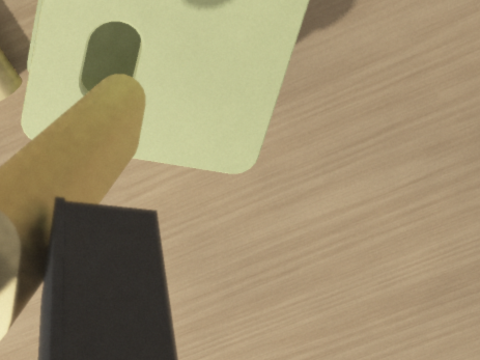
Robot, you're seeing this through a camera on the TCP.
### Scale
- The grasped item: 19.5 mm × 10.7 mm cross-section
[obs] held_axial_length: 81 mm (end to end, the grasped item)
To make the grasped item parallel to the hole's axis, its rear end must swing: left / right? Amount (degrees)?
right, 14°
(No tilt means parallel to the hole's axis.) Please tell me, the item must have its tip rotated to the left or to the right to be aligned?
To the left.
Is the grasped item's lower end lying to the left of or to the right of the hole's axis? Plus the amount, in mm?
0.0 mm
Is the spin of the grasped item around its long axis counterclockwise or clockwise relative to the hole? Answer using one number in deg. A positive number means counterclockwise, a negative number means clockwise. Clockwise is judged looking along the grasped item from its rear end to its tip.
3
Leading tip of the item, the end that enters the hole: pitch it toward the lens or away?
Toward the lens
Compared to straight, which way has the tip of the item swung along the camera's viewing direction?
Away from the camera
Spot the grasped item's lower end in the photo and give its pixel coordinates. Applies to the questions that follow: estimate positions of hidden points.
(116, 119)
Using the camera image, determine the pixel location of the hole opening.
(111, 64)
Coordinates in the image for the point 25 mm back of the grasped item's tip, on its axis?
(87, 152)
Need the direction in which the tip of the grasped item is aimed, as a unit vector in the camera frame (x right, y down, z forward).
[0.27, -0.24, 0.93]
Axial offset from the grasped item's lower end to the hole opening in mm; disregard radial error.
28.2 mm
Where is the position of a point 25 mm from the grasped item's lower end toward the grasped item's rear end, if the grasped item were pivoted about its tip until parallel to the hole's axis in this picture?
(123, 183)
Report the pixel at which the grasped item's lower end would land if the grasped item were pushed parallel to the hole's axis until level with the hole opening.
(111, 64)
